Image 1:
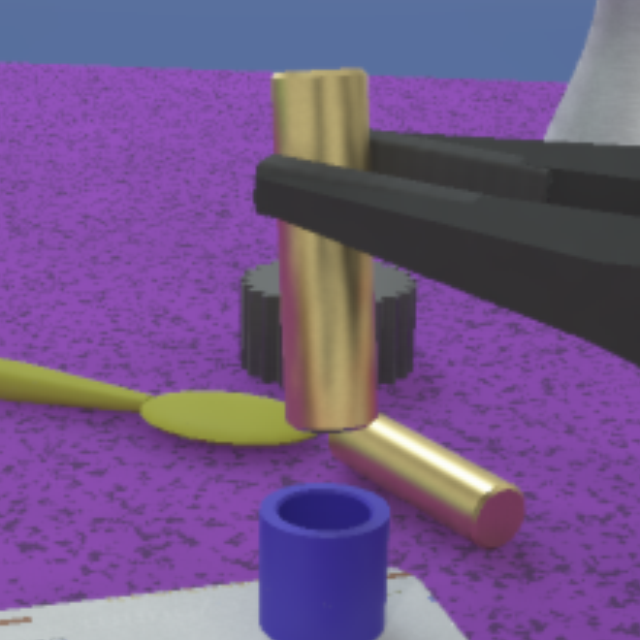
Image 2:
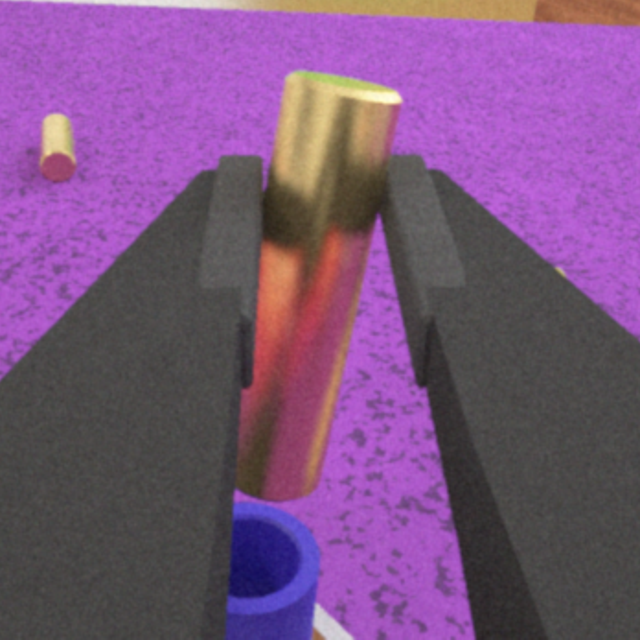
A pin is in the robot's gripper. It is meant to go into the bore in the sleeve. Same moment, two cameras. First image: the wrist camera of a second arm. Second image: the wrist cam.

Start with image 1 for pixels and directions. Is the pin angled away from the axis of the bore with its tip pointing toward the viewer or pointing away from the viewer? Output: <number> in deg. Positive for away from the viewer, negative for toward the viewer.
-8
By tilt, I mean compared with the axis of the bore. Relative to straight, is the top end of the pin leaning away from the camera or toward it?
It leans 8 degrees away from the camera.
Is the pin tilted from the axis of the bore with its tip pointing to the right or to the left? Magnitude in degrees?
Right, 4°
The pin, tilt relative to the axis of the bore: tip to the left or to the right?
Right
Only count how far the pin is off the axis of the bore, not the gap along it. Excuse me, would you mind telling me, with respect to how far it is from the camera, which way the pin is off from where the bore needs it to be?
Too far from the camera
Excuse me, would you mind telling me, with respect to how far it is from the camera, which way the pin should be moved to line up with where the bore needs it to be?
Nearer the camera
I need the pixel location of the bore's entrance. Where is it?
(324, 509)
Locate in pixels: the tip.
(332, 423)
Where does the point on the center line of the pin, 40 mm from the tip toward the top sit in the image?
(321, 137)
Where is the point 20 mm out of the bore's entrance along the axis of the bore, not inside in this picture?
(328, 378)
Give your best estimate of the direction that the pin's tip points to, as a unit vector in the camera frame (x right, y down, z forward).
[0.05, 0.97, 0.24]
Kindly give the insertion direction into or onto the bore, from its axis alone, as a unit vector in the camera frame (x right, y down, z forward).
[-0.01, 0.93, 0.37]
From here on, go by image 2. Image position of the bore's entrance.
(247, 553)
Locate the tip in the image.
(267, 473)
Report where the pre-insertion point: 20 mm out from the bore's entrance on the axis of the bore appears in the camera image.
(257, 422)
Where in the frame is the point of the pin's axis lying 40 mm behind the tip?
(329, 159)
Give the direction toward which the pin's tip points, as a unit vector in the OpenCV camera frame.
[-0.18, 0.96, 0.23]
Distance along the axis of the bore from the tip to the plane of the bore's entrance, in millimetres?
12.6 mm
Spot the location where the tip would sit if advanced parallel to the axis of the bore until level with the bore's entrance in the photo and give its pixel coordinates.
(260, 554)
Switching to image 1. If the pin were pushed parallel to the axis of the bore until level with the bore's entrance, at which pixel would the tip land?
(329, 504)
